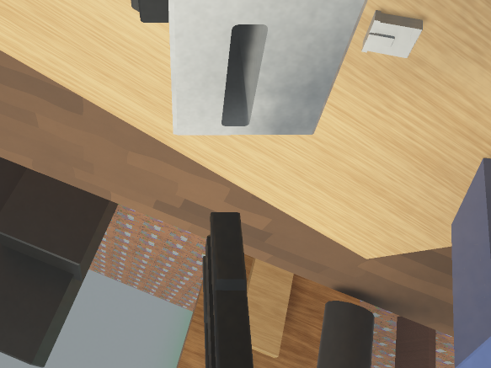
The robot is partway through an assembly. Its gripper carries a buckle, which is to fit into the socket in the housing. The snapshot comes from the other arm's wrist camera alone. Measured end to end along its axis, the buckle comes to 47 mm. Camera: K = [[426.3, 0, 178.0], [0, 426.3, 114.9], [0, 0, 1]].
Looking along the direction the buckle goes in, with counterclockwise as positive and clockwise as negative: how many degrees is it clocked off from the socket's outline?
-2°
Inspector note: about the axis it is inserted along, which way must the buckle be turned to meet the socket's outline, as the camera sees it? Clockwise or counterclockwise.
counterclockwise
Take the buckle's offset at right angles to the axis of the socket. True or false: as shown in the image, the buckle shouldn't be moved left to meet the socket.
True
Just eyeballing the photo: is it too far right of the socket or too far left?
It's too far left.
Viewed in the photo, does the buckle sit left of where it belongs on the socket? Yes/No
Yes
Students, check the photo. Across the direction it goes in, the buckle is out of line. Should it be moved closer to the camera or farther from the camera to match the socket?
Closer
